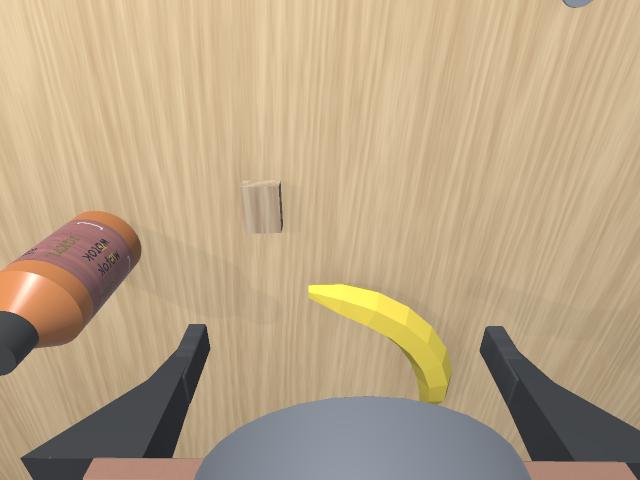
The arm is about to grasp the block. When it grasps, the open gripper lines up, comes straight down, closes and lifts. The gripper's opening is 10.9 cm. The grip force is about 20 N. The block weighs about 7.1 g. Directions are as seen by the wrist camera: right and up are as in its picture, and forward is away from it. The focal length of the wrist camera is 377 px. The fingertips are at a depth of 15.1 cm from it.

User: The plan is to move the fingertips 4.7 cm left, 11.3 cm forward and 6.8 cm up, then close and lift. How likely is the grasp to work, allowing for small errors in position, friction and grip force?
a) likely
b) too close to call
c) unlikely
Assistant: a
